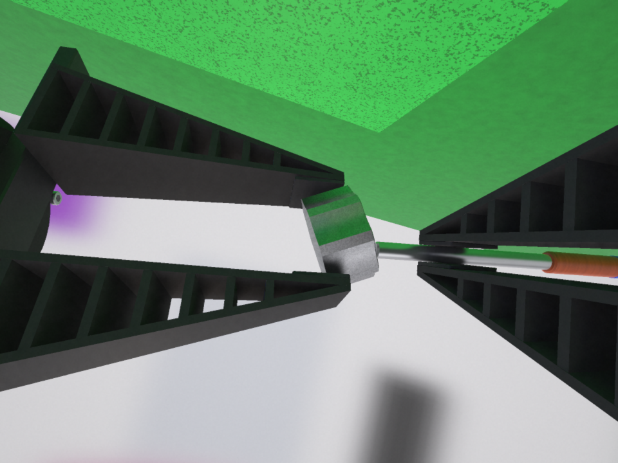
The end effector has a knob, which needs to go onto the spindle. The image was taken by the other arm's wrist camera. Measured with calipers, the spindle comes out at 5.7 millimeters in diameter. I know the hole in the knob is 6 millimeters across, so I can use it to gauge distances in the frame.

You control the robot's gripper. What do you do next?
Swing the knob's back end 21° toward the top of the picture and 5° to the near side, pivoting on its leading end. Shift the knob 5.8 mm toward the bottom of the picture and 3.5 mm to the far side. Then guide it straight on.
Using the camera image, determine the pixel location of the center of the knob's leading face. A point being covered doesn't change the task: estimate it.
(360, 230)
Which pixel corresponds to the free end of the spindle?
(374, 249)
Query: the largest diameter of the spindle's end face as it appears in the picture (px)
14
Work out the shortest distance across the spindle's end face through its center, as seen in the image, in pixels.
5
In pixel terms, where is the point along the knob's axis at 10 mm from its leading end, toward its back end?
(331, 240)
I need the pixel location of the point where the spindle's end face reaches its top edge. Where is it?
(375, 242)
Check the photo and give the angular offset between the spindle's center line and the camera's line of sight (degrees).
70
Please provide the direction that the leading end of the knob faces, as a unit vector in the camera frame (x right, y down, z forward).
[0.95, -0.29, 0.05]
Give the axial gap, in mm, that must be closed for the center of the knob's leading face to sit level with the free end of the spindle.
6.4 mm
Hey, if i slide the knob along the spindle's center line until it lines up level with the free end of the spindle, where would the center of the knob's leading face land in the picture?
(379, 232)
